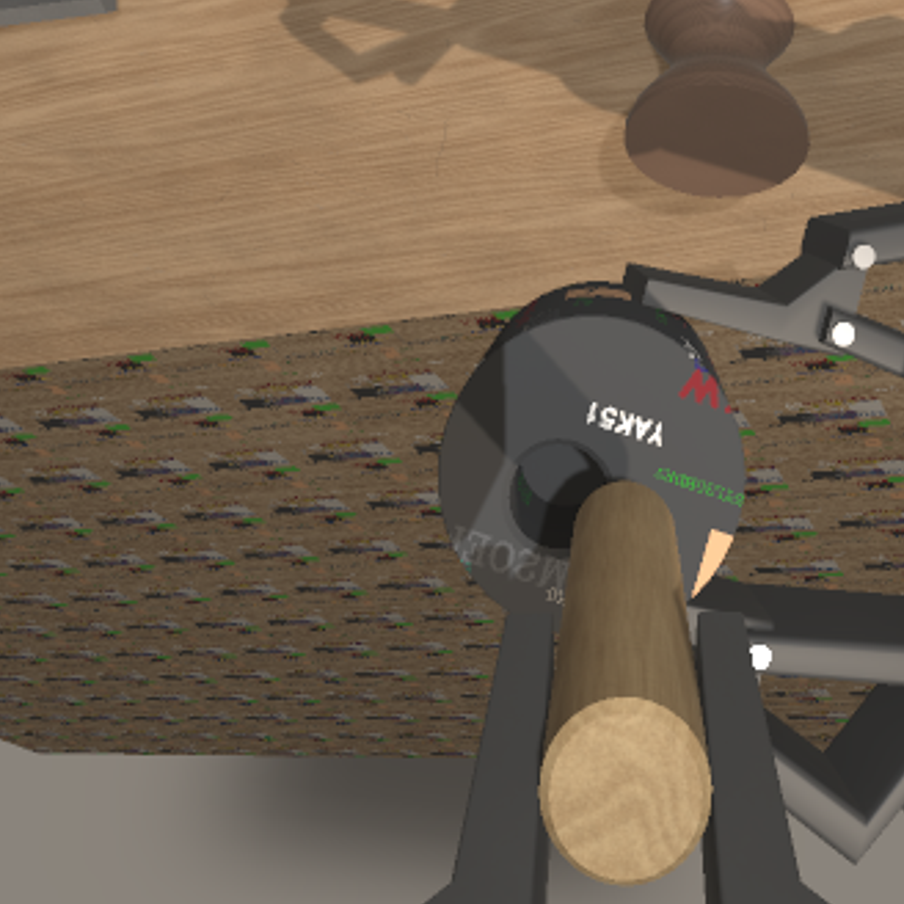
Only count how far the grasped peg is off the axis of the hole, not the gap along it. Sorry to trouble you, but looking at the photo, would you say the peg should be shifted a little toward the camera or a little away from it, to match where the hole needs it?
toward
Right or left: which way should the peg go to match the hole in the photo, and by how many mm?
Left, 10.8 mm
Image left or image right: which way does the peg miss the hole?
Image right
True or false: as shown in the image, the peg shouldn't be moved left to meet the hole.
False
